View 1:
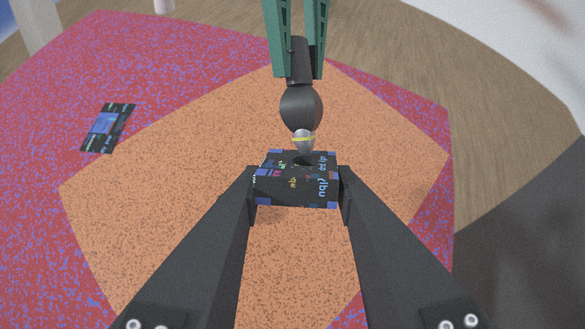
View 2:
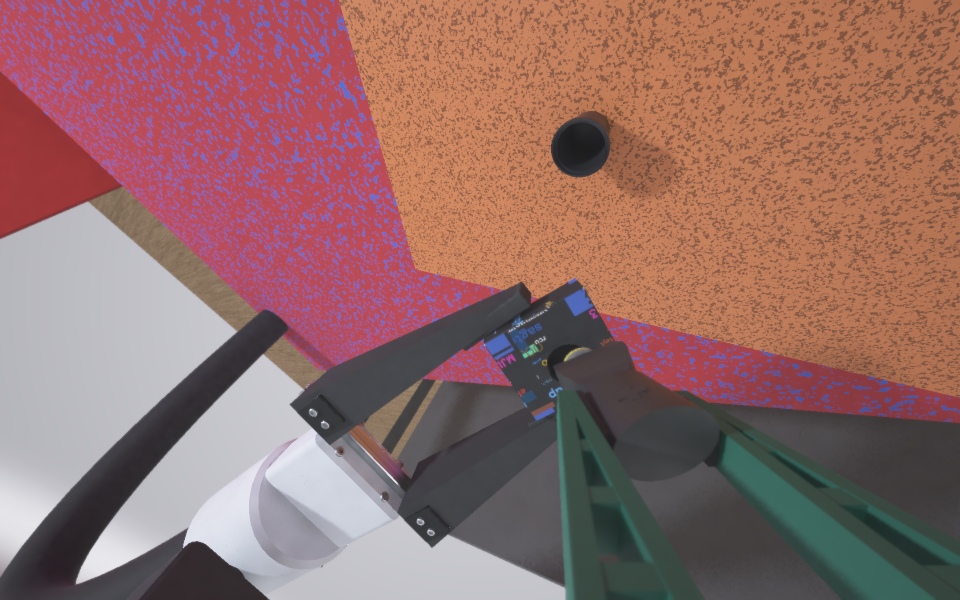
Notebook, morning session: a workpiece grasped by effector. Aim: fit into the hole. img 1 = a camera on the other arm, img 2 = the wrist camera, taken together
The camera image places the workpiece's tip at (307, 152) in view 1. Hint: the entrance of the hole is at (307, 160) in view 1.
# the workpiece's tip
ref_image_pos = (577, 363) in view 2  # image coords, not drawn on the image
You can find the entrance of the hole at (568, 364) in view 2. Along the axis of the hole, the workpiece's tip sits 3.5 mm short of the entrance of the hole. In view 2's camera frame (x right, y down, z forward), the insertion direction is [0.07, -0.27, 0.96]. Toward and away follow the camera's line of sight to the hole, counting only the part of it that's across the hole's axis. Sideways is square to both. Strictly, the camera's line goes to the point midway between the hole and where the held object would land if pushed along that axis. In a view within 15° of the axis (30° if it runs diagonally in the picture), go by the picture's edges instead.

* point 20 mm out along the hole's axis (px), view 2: (578, 390)
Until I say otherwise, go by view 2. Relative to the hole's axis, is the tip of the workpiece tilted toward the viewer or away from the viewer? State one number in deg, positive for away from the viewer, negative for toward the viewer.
9
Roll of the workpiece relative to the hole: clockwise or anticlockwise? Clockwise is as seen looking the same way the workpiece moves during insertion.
clockwise
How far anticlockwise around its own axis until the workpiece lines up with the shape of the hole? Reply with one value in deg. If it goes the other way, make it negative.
10
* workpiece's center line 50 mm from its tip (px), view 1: (297, 64)
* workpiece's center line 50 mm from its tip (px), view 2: (634, 414)
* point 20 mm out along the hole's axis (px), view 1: (308, 125)
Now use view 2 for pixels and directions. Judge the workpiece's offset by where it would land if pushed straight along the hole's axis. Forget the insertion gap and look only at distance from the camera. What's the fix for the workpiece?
Move it away from the camera.
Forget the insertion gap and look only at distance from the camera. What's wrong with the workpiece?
Too close to the camera.
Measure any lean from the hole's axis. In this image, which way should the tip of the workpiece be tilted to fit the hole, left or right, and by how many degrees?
Right, 8 degrees
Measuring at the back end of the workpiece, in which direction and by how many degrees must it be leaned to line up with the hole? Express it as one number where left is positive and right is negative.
+8°
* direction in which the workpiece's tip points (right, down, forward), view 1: [0.11, 0.98, 0.18]
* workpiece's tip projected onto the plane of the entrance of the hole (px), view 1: (307, 158)
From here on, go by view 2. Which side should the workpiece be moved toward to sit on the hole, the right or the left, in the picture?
left
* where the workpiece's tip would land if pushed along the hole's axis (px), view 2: (575, 359)
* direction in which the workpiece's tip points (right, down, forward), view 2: [0.01, -0.07, 1.00]
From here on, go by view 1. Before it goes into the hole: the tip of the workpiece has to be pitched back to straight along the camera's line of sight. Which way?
Away from the lens
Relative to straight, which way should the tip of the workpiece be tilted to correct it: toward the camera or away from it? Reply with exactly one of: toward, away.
away
